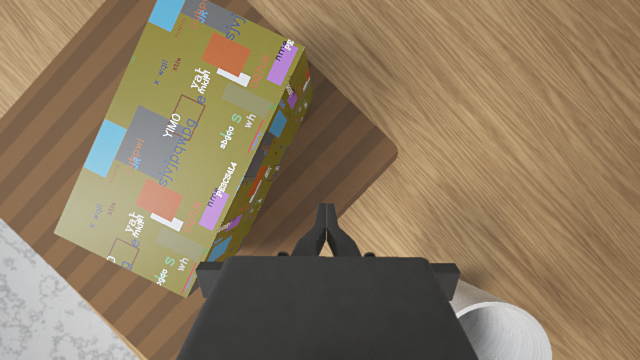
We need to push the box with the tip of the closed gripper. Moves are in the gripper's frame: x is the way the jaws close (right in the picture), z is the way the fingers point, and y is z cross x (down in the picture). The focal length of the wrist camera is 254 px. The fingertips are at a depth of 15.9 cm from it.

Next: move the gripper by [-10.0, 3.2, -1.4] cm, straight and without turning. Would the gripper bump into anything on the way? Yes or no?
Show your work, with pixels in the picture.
Path of the gripper's tip: [326, 210] to [169, 265]
Height above the table: 9.0 cm to 9.0 cm
After 6.9 cm, a finger hits the box at [215, 240].
Answer: Yes
